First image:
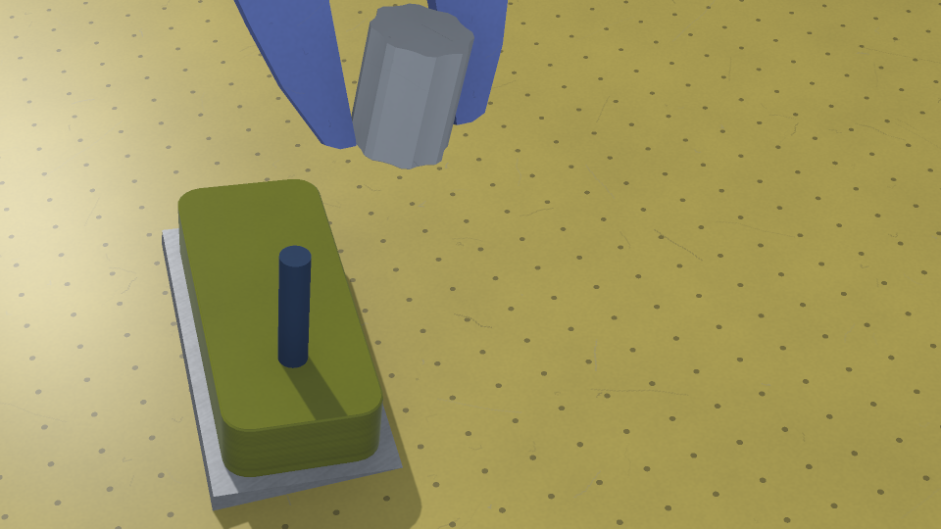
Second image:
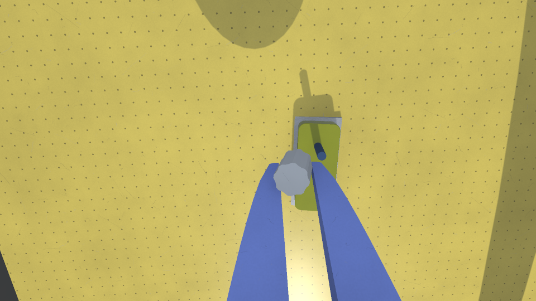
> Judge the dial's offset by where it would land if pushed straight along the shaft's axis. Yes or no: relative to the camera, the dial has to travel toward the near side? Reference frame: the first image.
Yes

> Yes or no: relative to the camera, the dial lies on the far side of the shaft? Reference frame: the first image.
Yes

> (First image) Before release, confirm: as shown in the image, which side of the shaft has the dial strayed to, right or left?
Right

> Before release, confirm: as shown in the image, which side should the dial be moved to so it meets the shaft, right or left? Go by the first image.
Left

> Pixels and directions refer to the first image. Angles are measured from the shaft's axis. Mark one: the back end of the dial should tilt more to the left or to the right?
left

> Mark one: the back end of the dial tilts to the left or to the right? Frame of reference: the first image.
right

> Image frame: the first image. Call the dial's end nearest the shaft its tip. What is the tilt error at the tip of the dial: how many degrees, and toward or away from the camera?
5° toward the camera

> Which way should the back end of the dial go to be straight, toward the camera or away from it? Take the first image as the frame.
Toward the camera, by 5°.
